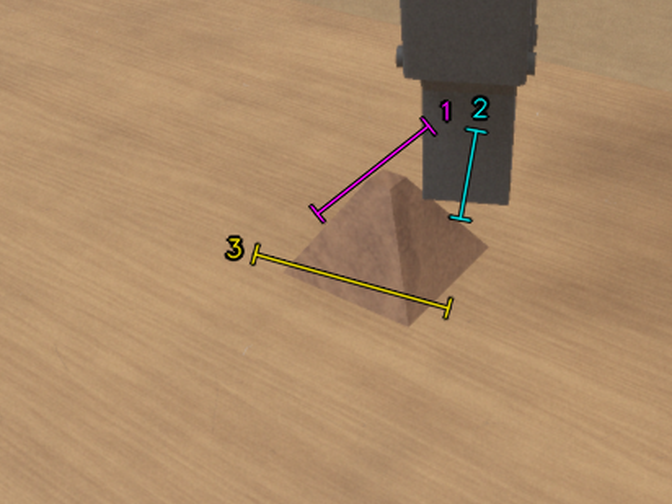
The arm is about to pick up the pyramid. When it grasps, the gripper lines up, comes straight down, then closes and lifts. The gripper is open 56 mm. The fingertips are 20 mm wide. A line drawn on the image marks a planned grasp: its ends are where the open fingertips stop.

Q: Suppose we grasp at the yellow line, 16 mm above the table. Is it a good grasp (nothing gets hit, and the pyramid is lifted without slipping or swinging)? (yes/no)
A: no
